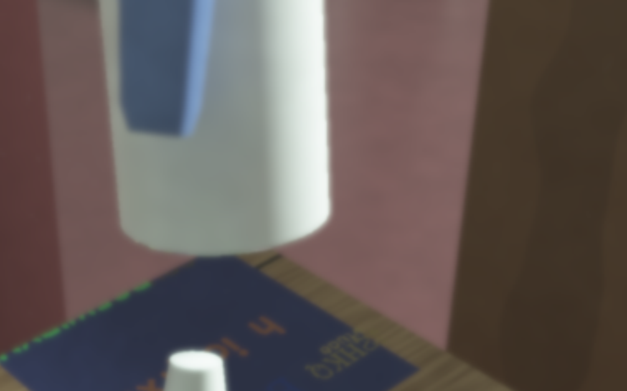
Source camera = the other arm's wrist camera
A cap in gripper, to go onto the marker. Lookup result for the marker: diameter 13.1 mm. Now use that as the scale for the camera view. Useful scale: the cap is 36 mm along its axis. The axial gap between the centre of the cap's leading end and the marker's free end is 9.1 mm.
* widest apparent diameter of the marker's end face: 51 px
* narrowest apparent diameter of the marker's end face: 17 px
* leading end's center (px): (224, 217)
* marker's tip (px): (195, 360)
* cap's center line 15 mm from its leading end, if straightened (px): (232, 35)

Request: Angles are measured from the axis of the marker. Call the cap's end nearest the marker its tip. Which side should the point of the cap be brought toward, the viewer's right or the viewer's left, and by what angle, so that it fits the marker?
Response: The viewer's left, 6°

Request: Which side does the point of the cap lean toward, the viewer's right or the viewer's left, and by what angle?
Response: The viewer's right, 6°
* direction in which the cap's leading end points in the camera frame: [0.07, 0.94, 0.34]
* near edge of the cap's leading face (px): (224, 256)

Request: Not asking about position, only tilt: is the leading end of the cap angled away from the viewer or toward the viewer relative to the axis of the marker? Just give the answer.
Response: away

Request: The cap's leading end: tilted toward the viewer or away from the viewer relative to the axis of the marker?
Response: away

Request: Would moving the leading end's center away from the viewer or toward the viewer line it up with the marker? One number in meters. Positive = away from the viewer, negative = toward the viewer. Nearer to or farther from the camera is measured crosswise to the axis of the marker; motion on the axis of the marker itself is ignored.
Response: -0.0101
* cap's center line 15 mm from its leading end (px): (212, 39)
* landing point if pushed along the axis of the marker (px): (219, 322)
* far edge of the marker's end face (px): (196, 351)
